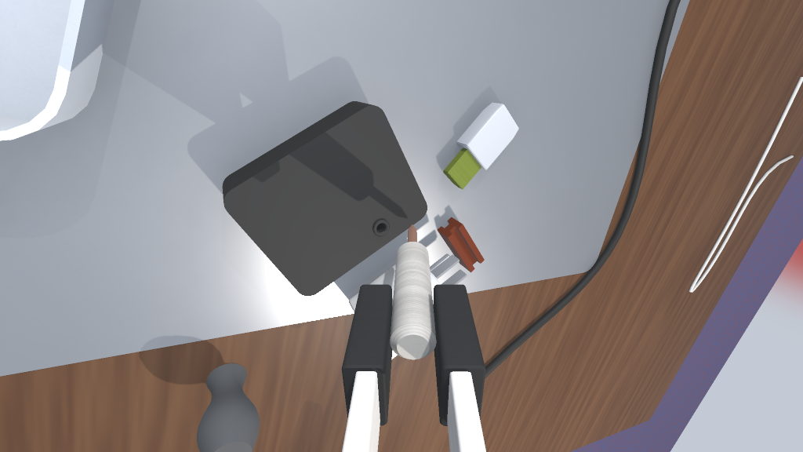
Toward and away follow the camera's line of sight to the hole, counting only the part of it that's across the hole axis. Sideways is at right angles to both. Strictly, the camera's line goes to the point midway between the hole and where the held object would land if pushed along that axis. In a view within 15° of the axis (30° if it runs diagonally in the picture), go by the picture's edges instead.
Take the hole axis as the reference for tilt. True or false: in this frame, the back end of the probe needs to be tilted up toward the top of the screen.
True

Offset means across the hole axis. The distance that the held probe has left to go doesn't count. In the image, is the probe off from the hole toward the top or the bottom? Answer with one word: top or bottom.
top

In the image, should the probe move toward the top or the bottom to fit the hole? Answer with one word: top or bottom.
bottom

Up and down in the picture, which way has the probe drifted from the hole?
Up

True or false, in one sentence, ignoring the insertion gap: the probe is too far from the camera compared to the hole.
True, it is too far from the camera.

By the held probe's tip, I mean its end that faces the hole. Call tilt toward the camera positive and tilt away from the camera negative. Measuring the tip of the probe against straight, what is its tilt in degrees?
-19°

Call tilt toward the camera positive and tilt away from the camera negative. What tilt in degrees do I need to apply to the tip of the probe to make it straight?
+19°
